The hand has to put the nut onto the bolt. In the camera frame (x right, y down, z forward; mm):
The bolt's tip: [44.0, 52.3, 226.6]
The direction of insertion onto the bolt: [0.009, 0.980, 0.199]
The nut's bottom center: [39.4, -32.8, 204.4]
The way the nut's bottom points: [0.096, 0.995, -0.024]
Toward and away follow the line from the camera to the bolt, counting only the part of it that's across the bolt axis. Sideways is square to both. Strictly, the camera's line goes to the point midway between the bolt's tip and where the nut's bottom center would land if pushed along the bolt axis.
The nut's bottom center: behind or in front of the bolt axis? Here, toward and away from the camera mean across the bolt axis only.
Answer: in front

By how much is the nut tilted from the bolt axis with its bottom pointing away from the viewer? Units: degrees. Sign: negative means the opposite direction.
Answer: -12

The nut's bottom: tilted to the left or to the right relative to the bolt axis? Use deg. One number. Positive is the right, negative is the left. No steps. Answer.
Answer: +7

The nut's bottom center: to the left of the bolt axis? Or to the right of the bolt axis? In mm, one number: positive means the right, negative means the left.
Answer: -3
